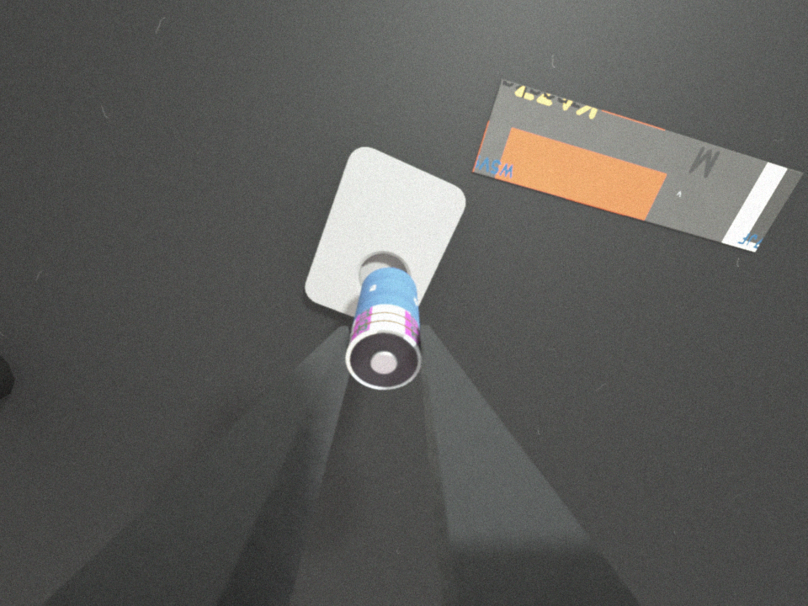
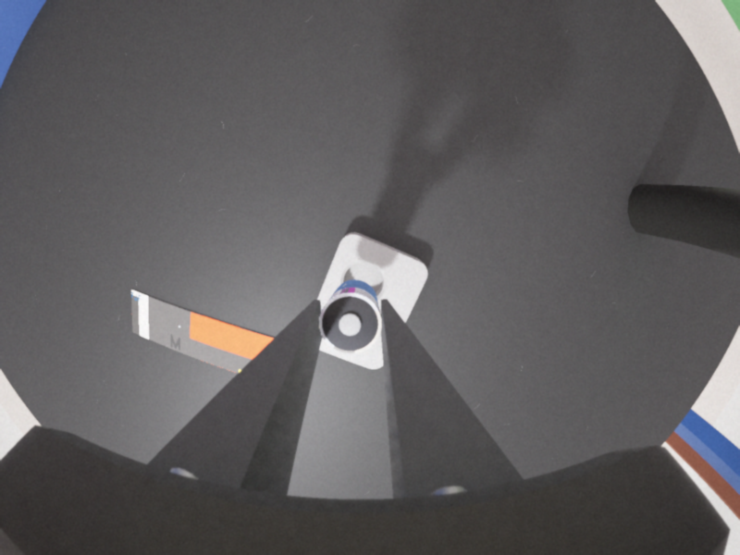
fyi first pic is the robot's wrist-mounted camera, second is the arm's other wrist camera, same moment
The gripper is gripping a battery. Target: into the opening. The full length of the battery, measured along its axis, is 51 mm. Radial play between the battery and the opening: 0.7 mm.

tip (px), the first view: (389, 292)
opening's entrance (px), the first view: (383, 278)
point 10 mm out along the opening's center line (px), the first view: (382, 284)
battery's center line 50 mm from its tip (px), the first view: (383, 361)
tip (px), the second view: (354, 302)
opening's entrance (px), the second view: (363, 282)
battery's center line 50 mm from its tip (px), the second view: (350, 324)
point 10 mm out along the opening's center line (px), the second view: (363, 286)
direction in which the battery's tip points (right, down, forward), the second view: [0.00, -0.10, 1.00]
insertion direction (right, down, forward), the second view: [0.00, -0.23, 0.97]
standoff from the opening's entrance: 31 mm
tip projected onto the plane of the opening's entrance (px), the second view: (356, 287)
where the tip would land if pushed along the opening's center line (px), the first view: (391, 272)
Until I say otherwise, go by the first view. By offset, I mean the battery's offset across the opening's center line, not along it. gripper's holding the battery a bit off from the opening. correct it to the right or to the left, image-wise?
to the left
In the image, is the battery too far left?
No
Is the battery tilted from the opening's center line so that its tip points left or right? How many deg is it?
left, 1°
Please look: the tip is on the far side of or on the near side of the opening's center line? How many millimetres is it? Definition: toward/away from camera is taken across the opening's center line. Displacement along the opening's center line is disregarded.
near side, 4 mm
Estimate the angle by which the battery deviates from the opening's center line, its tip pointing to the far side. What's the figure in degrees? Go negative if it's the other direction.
-8
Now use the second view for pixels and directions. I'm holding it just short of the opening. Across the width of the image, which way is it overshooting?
To the left.
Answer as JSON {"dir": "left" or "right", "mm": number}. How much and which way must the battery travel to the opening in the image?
{"dir": "right", "mm": 4}
